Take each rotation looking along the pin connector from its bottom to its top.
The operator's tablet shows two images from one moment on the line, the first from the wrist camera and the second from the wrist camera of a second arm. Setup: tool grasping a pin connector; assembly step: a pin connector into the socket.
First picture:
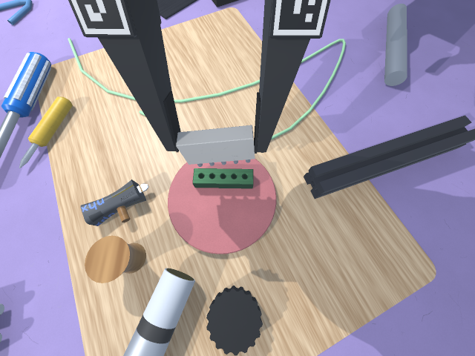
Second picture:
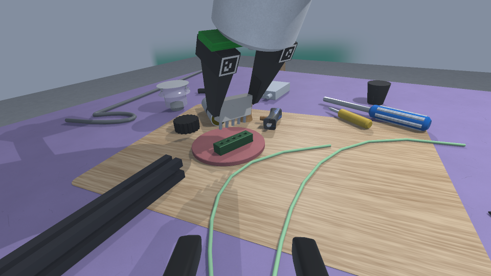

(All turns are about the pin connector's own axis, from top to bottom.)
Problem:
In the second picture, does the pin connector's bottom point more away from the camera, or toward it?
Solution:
away
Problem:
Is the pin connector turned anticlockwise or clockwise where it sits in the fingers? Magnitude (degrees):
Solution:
clockwise, 3 degrees
